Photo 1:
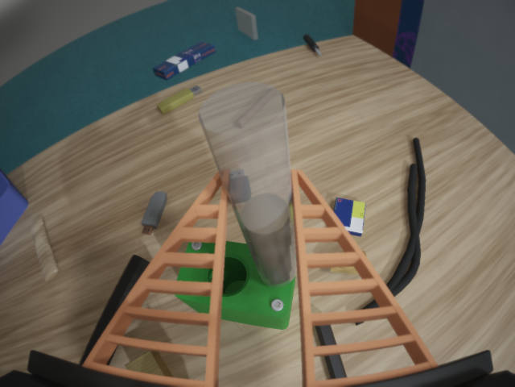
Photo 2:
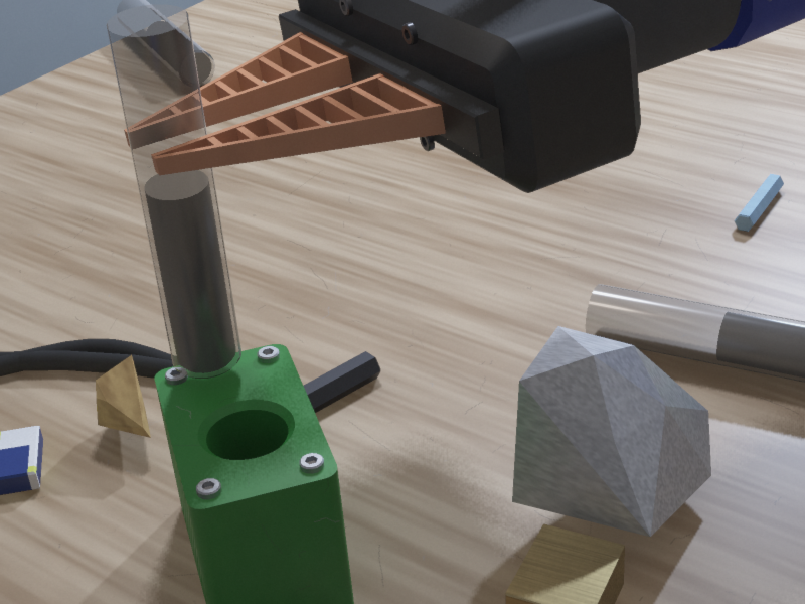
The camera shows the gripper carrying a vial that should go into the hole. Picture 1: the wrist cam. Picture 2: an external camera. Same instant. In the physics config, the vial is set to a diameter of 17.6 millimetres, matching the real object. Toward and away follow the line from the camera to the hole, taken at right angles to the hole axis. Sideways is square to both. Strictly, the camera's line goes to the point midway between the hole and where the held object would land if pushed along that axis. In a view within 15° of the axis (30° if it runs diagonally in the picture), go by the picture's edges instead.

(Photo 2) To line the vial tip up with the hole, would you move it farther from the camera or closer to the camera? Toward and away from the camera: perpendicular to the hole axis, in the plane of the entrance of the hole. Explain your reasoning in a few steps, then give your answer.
Photo 2: lower end at (207, 359), hole at (246, 428)
Photo 1: lower end at (277, 270), hole at (226, 274)
Let g be the gap along the axis, d the offset away from photo 2's camera, and s the offset to the right in photo 2
s ≈ -6.4 mm
In photo 2 it looks 19.0 mm out along the axis: 0.8 g + 0.6 d + 0.01 s = 19.0
In photo 1 it looks -11.2 mm out along the axis: 0.39 g - 0.69 d - 0.61 s = -11.2
Solving: g = 5.2 mm, d = 24.8 mm
So: closer
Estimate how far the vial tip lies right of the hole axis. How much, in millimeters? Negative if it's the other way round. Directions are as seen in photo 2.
-6.4
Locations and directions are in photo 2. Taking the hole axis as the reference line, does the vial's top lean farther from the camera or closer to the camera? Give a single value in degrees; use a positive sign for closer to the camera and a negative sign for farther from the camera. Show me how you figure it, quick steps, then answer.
If it were straight, the vial would be seen about 56° from end-on
It's seen about 54° from end-on
Its top leans 56 - 54 = 2° closer to the camera, so its lower end points farther from the camera
So: 2
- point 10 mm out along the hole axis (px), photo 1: (221, 267)
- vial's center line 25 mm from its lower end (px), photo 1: (272, 248)
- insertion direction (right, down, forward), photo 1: [0.10, 0.58, 0.81]
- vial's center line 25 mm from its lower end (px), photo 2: (193, 277)
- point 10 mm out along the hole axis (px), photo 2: (240, 395)
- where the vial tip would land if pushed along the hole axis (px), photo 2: (210, 375)
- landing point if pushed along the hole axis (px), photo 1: (278, 273)
